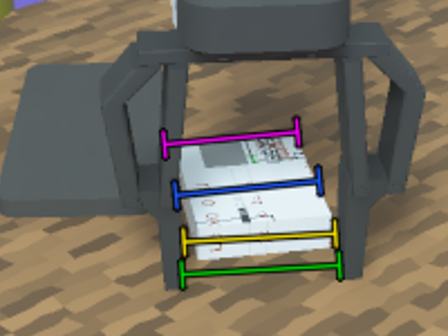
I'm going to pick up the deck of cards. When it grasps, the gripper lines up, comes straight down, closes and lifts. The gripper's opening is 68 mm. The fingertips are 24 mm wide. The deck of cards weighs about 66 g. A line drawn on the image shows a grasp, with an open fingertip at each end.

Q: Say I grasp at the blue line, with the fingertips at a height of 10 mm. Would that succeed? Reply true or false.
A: true
